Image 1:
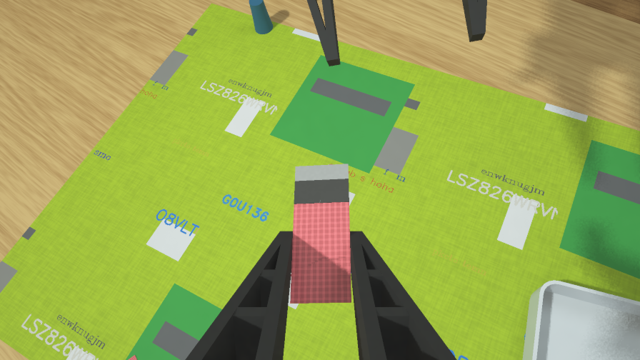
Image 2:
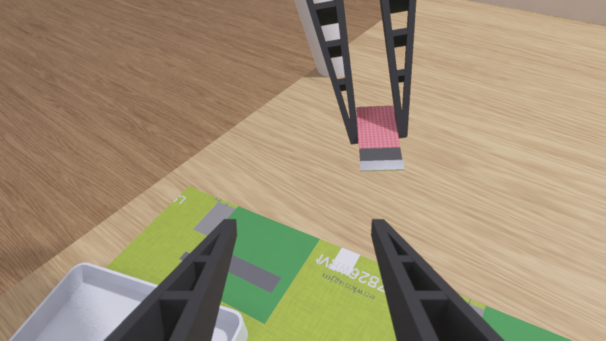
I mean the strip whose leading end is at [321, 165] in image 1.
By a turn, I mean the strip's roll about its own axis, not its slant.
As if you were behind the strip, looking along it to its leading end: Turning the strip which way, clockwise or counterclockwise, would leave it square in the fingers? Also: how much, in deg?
7° clockwise
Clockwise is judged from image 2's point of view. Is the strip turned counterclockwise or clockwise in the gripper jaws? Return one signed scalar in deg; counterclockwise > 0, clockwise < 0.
-7
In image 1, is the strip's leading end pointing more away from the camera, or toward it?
Away
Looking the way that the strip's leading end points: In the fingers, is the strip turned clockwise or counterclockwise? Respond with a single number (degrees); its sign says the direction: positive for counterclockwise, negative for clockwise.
+7
